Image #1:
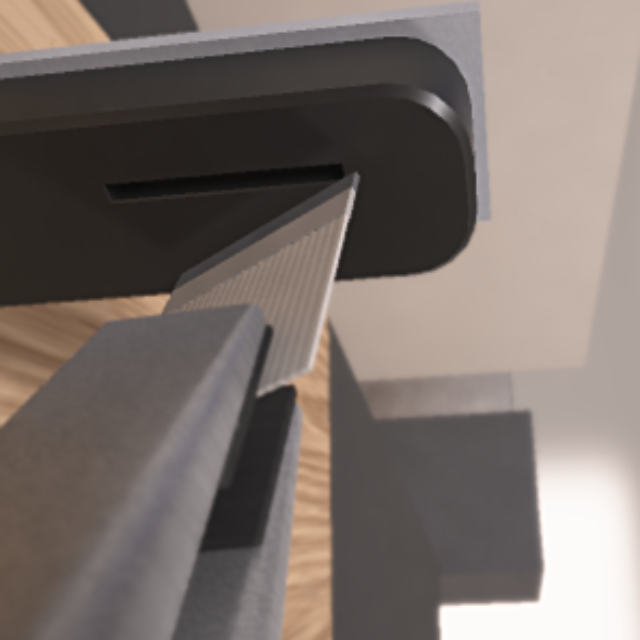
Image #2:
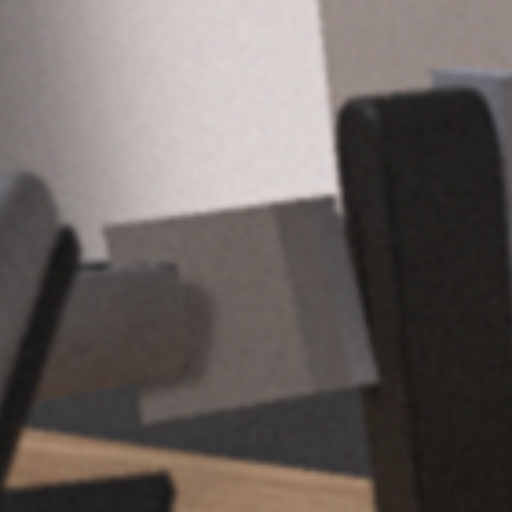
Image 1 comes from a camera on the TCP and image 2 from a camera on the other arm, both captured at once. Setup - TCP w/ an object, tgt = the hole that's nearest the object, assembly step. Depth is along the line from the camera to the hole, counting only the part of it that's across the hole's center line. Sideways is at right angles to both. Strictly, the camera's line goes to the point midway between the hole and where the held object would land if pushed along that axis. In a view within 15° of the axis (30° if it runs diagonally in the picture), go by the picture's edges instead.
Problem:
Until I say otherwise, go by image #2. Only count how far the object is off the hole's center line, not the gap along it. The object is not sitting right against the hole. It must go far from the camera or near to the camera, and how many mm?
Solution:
Far from the camera, by 6.1 mm.
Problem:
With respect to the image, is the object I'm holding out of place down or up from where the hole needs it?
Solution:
up
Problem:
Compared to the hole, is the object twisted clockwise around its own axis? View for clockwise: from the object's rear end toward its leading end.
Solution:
No
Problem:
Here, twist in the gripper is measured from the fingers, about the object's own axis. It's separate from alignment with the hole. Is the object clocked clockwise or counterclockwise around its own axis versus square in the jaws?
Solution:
Counterclockwise
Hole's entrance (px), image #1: (223, 183)
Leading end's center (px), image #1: (265, 228)
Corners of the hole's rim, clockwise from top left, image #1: (104, 186), (340, 164), (344, 180), (112, 201)
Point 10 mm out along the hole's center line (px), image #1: (202, 224)
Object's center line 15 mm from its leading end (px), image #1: (237, 297)
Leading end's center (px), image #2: (356, 287)
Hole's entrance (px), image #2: (366, 308)
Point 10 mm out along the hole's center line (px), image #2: (304, 317)
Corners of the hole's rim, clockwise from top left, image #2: (354, 207), (358, 209), (379, 405), (375, 402)
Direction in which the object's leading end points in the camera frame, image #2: [0.93, -0.18, 0.32]
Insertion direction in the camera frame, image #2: [0.93, -0.18, 0.33]
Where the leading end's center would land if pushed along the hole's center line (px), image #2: (373, 284)
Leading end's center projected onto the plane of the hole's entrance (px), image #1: (269, 217)
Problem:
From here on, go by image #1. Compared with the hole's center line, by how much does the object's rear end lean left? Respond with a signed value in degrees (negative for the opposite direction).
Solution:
1
